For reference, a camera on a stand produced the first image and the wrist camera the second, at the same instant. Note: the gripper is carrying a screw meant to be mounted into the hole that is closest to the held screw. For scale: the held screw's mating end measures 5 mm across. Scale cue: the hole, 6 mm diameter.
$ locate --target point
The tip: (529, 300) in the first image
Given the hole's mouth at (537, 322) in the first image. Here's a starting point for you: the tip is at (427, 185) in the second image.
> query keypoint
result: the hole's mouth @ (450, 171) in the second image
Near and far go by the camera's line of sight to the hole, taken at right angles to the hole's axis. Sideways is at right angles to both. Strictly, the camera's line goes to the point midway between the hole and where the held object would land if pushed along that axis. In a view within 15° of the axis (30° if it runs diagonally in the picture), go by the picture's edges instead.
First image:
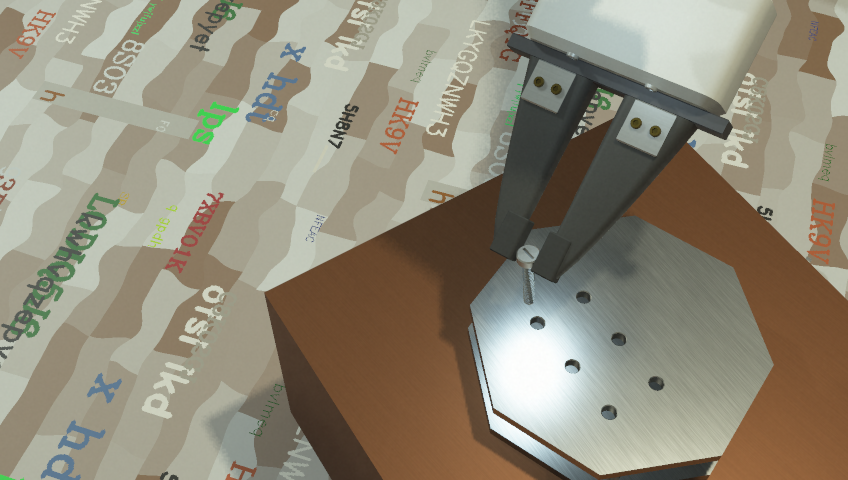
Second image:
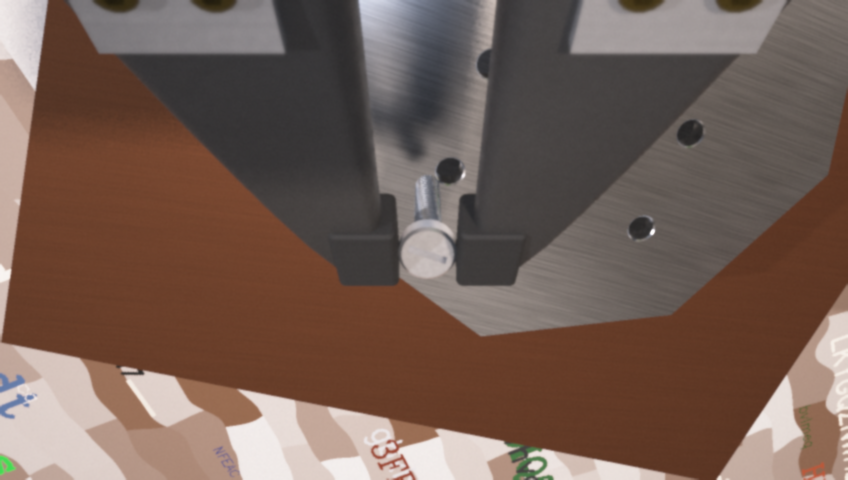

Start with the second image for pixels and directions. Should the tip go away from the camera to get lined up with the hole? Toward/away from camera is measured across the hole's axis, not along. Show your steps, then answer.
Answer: The second image: tip at (427, 185), hole at (450, 171)
The first image: tip at (529, 300), hole at (537, 322)
Let g be the gap along the axis, d the offset away from the second image's camera, and s the offset to the right in the second image
s ≈ -5.4 mm
In the second image it looks 0.7 mm out along the axis: 0.39 g + 0.92 d + 0.04 s = 0.7
In the first image it looks 8.4 mm out along the axis: 0.52 g - 0.85 d - 0.06 s = 8.4
Solving: g = 10.1 mm, d = -3.3 mm
Final answer: Yes

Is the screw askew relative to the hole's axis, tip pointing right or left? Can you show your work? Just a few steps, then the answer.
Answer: Tip at (427, 185)
30 mm back along its center line: (427, 253)
If it were straight, that would be at (451, 254)
The difference has a component of 22.0 px left
At about 6.15 px/mm, that's 22.0 / 6.15 = 3.6 mm
Its rear end leans asin(3.6 / 30) = 7° that way, so its tip points right
Final answer: Right

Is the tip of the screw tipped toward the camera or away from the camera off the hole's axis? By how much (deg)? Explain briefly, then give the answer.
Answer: Tip at (427, 185)
30 mm back along its center line: (427, 253)
If it were straight, that would be at (451, 254)
The difference has a component of 8.6 px toward the camera
At about 5.41 px/mm, that's 8.6 / 5.41 = 1.6 mm
Its rear end leans asin(1.6 / 30) = 3° that way, so its tip points away from the camera
Final answer: Away, 3 degrees

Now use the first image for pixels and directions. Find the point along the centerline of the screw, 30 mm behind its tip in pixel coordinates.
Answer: (528, 254)

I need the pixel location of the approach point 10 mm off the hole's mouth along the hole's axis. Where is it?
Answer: (540, 310)

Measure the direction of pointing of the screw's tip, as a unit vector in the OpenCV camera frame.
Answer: [0.09, 0.64, 0.76]

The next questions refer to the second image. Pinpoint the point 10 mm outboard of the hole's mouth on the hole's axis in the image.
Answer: (457, 189)

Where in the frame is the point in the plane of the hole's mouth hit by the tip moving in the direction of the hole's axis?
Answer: (421, 167)

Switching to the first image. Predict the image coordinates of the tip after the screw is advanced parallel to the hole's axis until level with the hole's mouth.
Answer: (527, 313)
